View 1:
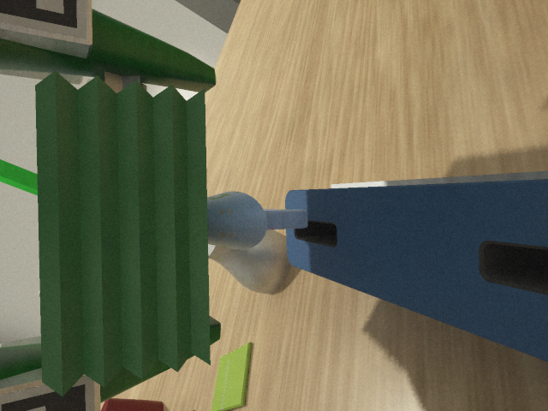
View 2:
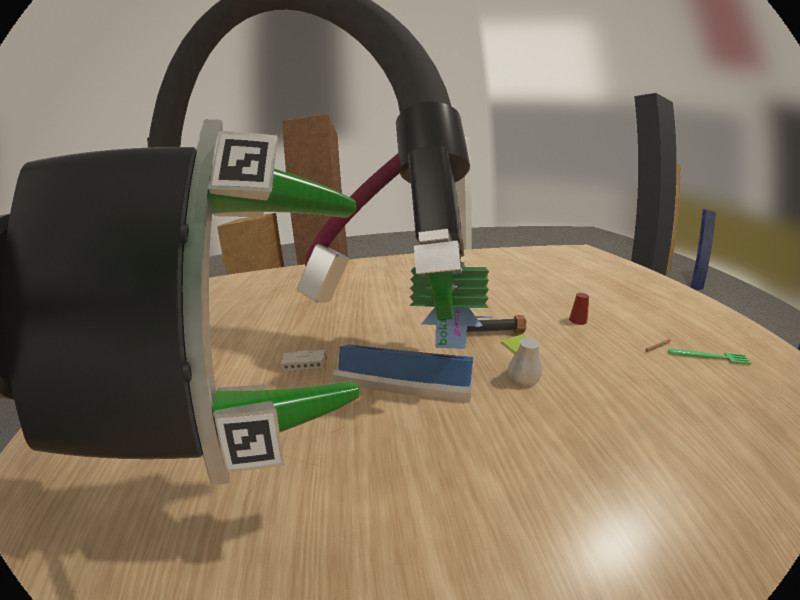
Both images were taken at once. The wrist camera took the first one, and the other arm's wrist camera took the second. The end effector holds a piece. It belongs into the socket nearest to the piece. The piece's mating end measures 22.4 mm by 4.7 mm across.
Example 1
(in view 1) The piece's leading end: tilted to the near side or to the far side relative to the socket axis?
Far side

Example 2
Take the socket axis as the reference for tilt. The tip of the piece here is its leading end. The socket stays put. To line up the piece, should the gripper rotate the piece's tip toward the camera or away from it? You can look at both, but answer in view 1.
Rotate the tip 2° toward the camera.

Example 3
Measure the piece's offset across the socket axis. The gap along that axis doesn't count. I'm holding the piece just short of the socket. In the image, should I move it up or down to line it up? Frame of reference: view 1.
down

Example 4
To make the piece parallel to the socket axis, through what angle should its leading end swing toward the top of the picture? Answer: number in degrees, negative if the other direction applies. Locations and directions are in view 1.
1

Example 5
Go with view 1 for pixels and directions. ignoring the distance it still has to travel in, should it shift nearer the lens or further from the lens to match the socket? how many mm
nearer the lens, 1.0 mm

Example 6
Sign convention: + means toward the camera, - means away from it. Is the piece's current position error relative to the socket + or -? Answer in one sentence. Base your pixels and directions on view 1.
The error is -.
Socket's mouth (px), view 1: [313, 231]
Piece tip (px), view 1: [287, 217]
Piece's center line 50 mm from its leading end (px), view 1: [83, 225]
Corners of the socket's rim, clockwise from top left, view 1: [294, 220], [335, 225], [336, 246], [295, 237]
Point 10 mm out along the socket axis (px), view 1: [280, 234]
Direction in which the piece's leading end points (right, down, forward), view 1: [0.90, -0.02, 0.43]
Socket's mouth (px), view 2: [448, 356]
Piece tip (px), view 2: [450, 348]
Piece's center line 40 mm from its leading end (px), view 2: [452, 292]
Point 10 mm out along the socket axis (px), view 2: [449, 343]
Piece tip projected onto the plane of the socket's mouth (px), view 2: [449, 357]
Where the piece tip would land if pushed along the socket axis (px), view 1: [310, 216]
